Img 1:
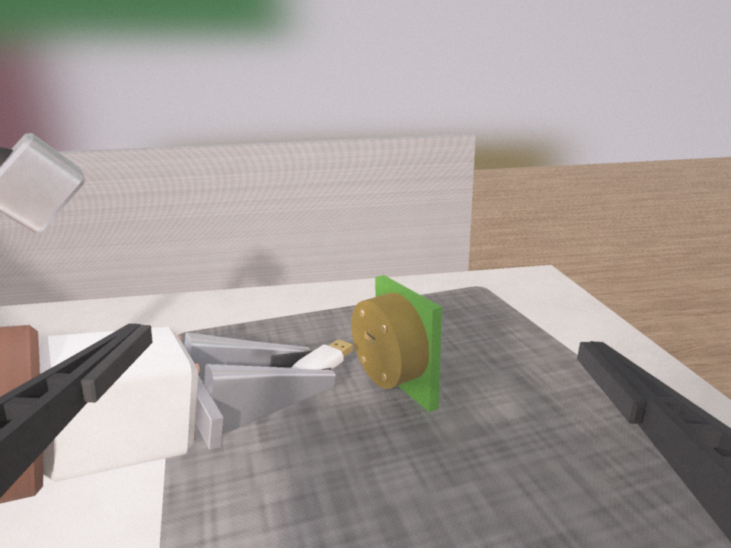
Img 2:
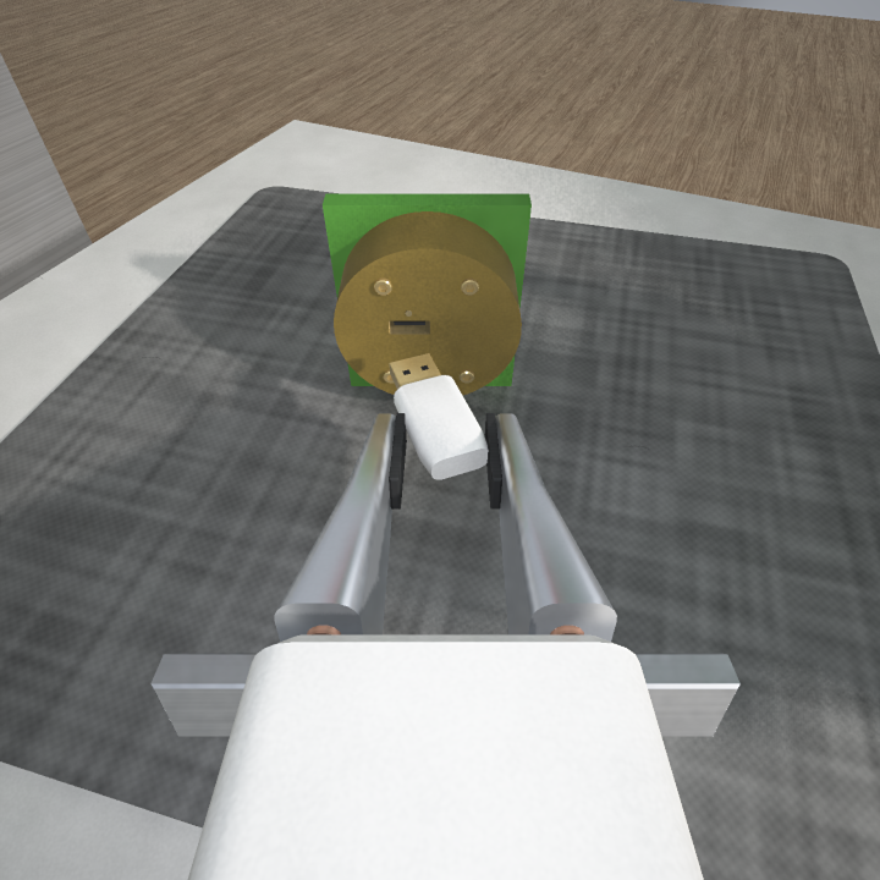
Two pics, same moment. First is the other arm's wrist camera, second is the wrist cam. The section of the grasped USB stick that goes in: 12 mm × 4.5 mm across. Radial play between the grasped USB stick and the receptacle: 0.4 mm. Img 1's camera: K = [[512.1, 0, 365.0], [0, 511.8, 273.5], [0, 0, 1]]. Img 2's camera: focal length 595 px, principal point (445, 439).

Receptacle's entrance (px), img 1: (369, 337)
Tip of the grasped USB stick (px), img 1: (345, 344)
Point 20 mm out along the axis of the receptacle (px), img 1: (342, 346)
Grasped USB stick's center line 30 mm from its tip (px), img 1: (312, 366)
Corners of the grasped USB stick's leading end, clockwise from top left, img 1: (338, 338), (352, 344), (353, 350), (338, 345)
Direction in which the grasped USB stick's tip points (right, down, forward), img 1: [0.60, -0.32, 0.73]
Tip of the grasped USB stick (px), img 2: (409, 363)
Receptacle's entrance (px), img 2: (409, 327)
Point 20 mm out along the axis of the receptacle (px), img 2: (406, 370)
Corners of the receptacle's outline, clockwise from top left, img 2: (388, 320), (430, 320), (430, 334), (389, 334)
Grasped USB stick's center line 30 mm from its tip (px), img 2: (447, 436)
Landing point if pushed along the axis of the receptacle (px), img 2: (412, 324)
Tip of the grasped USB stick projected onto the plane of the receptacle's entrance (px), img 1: (370, 336)

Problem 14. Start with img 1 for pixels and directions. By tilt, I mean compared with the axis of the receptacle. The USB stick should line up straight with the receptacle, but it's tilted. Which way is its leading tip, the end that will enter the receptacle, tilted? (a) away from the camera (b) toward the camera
a

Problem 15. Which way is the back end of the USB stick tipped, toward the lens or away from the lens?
Toward the lens

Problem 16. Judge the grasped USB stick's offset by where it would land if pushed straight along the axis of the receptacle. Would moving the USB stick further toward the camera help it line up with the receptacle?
No

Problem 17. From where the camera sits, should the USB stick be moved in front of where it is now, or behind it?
behind

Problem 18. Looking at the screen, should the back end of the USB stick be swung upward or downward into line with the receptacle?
upward

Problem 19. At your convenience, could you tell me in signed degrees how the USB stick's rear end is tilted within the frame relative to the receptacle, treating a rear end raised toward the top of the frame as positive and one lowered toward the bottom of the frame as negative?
-12°
